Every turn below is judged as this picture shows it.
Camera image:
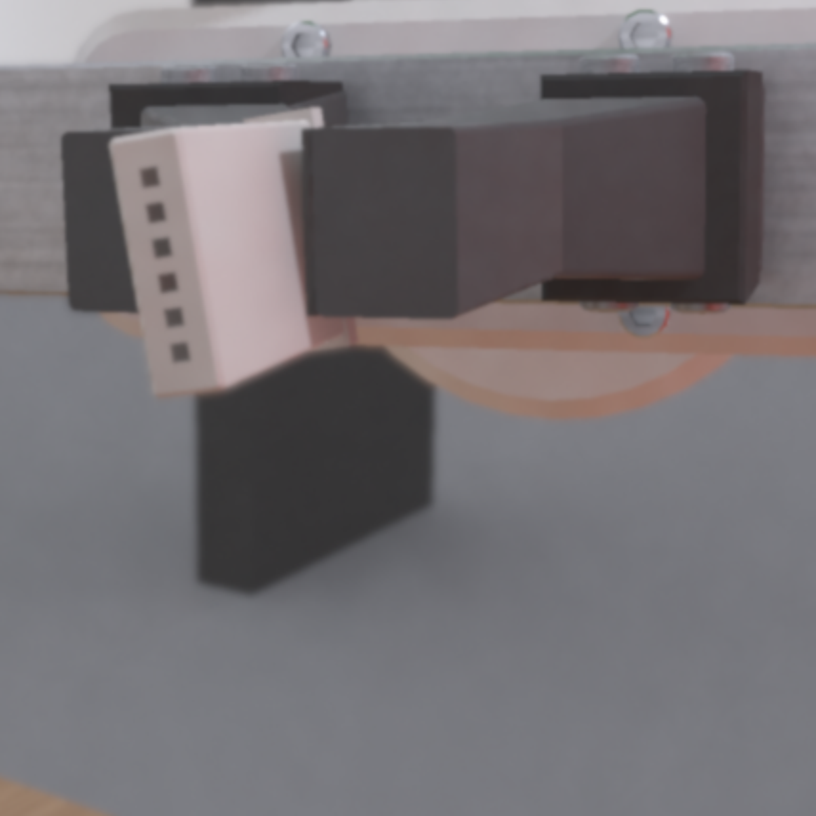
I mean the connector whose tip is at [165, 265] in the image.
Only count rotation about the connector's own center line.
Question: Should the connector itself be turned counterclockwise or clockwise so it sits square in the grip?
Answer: Clockwise
